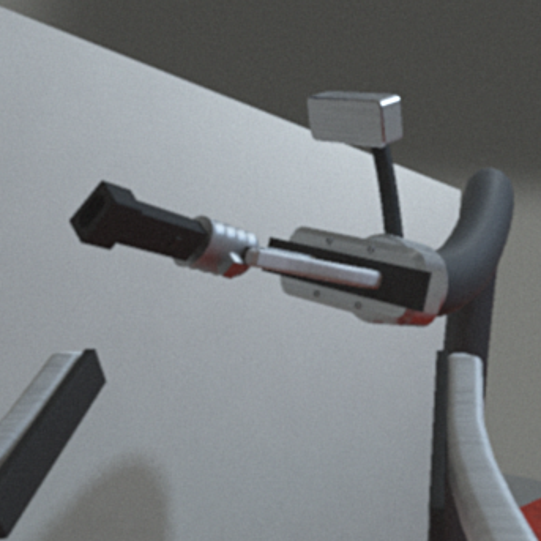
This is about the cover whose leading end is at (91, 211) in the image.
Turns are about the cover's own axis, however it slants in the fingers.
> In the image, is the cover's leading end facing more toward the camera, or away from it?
Toward
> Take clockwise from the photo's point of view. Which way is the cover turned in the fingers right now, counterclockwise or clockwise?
Clockwise
